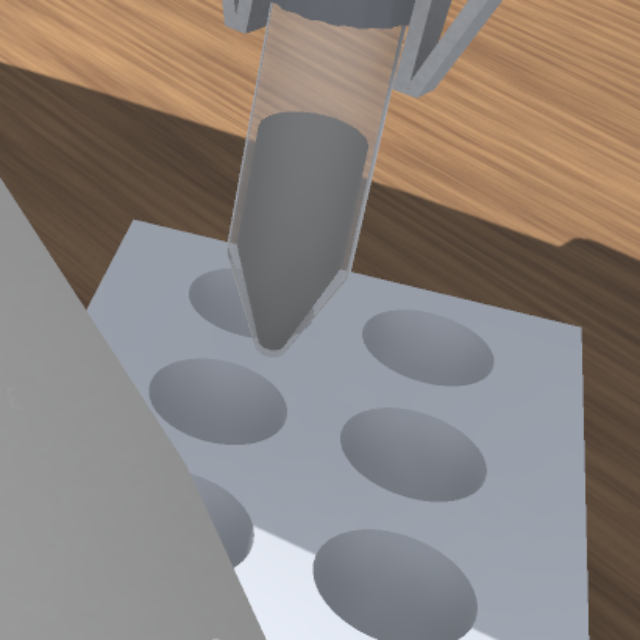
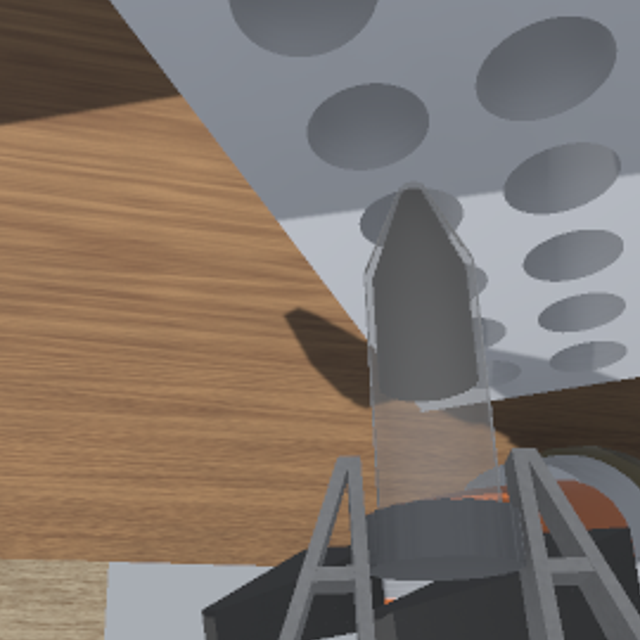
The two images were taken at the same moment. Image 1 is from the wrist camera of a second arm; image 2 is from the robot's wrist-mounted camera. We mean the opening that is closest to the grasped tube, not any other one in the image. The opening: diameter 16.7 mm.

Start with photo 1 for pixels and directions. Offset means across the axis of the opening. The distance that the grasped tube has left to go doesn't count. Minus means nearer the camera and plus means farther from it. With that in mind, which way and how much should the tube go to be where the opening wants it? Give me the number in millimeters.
+2.1 mm
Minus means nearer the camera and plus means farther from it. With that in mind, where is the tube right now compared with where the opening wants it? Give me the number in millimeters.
-2.1 mm
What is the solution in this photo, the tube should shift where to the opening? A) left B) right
A
